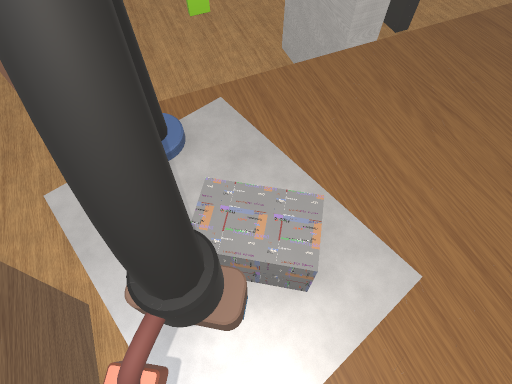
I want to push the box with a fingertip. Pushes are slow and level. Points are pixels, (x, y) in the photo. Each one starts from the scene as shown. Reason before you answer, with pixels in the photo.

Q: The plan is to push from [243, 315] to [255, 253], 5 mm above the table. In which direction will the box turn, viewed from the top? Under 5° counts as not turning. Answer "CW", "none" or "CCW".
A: Center of mass: [256, 235]
Looking along the push, its line passes 1 mm left of the center of mass.
That leaves almost no lever to turn it.
Answer: none

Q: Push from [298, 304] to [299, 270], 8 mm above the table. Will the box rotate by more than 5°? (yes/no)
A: Center of mass: [256, 235]
Looking along the push, its line passes 53 mm right of the center of mass.
Pushing on the right turns it counterclockwise.
Answer: yes

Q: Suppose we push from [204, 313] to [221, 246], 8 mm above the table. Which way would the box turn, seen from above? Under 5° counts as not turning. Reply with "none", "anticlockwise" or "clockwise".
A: Center of mass: [256, 235]
Looking along the push, its line passes 43 mm left of the center of mass.
Pushing on the left turns it clockwise.
Answer: clockwise
